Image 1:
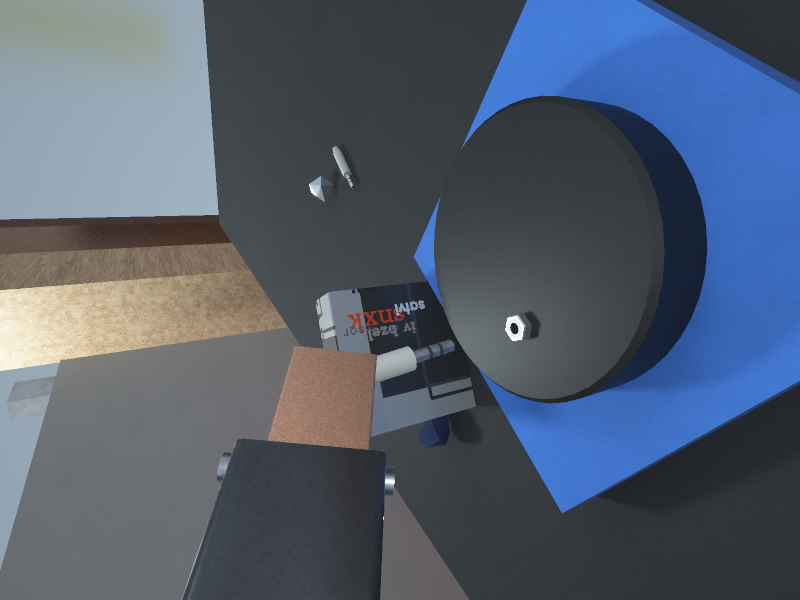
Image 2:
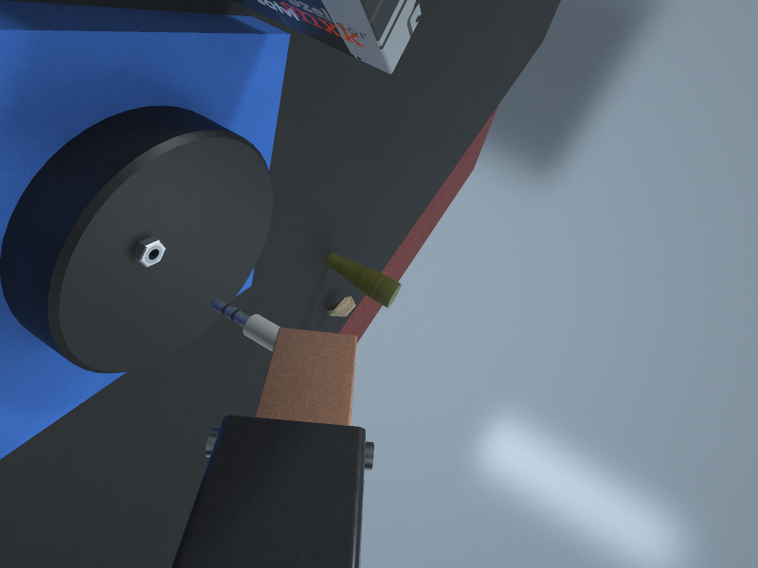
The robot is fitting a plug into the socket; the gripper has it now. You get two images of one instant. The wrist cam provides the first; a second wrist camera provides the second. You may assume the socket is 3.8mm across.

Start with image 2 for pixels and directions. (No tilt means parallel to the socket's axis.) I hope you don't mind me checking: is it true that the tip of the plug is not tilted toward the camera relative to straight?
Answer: Yes
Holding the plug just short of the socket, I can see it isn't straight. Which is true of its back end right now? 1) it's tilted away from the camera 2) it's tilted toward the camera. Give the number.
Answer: 2
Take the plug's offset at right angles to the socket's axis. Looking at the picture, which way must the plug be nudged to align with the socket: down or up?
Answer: Up
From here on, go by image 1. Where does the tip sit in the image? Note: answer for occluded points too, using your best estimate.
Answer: (452, 344)
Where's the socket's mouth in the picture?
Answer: (514, 328)
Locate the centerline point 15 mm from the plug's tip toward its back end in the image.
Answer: (407, 359)
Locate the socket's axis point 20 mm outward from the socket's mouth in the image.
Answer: (464, 338)
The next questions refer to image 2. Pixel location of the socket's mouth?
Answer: (153, 254)
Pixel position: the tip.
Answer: (215, 303)
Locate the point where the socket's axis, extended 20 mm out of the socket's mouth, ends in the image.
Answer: (204, 286)
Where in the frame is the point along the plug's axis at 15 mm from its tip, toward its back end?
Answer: (254, 326)
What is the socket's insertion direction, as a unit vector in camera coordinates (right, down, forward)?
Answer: [-0.85, -0.49, 0.18]
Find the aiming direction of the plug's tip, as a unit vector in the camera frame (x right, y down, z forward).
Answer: [-0.86, -0.43, 0.29]
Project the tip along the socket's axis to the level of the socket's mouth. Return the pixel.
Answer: (148, 260)
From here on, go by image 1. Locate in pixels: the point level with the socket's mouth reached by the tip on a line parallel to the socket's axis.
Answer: (519, 331)
